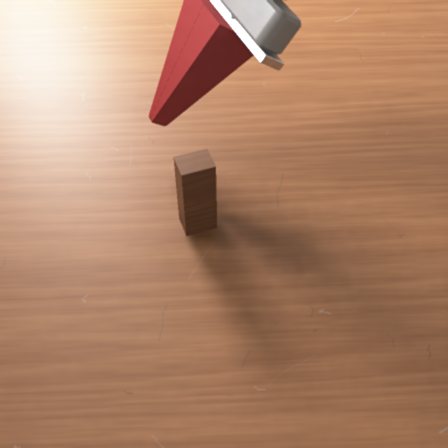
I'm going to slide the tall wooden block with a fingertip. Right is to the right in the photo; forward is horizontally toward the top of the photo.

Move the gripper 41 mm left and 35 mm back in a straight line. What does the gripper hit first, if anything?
Nothing
